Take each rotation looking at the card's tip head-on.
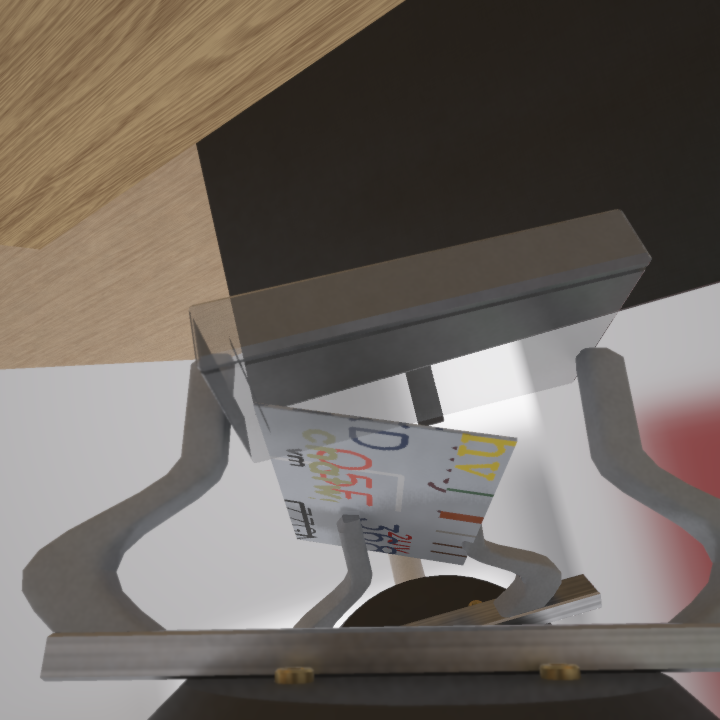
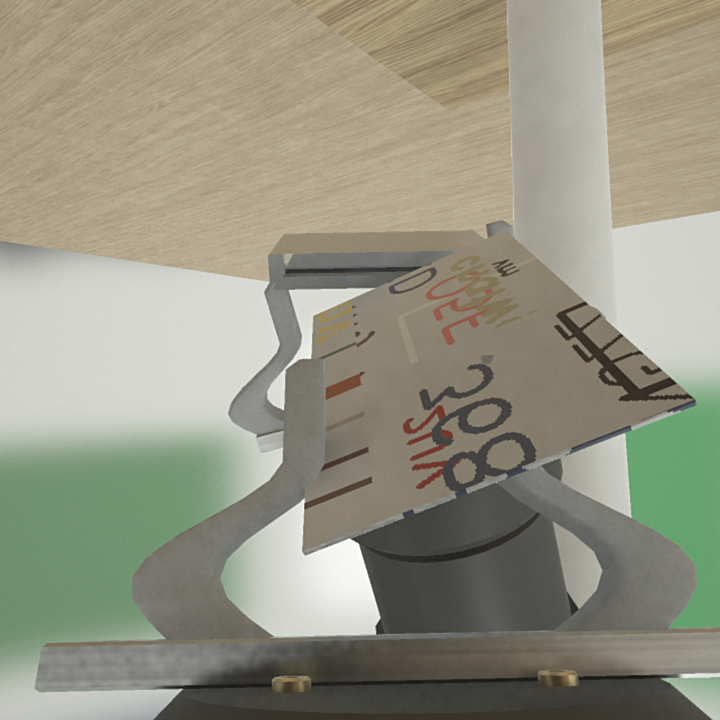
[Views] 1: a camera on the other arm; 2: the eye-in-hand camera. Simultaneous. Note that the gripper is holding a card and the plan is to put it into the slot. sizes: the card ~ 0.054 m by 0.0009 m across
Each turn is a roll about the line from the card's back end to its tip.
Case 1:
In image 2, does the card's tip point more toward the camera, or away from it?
away
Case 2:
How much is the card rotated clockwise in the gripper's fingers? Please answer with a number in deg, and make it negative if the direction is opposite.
23
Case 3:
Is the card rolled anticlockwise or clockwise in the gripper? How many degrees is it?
clockwise, 23°
